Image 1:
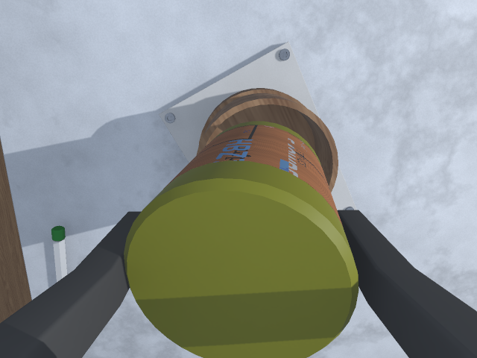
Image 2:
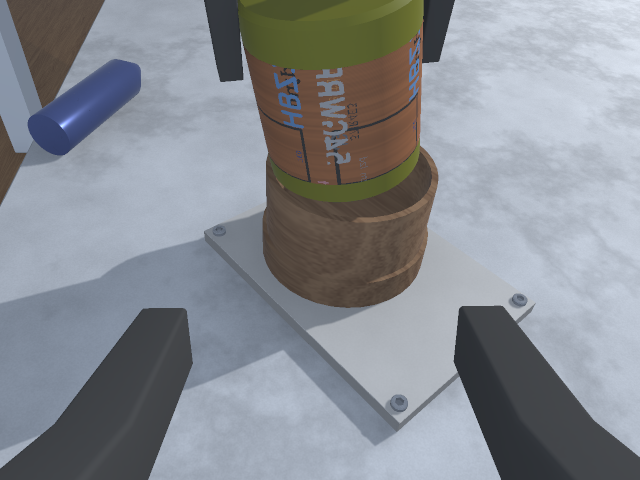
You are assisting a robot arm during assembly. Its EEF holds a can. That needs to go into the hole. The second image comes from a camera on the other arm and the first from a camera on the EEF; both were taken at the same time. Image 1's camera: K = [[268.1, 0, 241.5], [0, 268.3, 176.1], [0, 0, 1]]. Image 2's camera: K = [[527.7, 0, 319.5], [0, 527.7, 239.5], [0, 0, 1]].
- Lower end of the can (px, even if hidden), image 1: (258, 182)
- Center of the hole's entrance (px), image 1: (266, 172)
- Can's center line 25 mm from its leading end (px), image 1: (253, 206)
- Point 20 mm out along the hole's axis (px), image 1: (272, 188)
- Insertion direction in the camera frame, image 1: [-0.03, -0.36, 0.93]
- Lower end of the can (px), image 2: (344, 155)
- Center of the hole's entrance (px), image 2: (352, 165)
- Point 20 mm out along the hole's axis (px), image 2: (357, 124)
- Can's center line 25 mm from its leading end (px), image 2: (339, 103)
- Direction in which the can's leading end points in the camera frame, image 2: [0.12, 0.68, 0.73]
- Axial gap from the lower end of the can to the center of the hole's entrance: 7.4 mm
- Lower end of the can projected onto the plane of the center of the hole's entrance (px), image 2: (343, 169)
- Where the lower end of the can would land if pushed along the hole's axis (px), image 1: (257, 177)
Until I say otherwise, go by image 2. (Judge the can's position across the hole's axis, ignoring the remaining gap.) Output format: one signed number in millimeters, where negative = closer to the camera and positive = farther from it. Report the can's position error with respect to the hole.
-3.9
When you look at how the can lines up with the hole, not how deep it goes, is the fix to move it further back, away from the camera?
Yes
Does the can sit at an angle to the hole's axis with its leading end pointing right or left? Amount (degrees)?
10° right
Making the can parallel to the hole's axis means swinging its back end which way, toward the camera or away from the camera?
Away
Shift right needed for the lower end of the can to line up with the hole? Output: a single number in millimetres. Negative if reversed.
3.7
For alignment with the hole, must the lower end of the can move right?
Yes
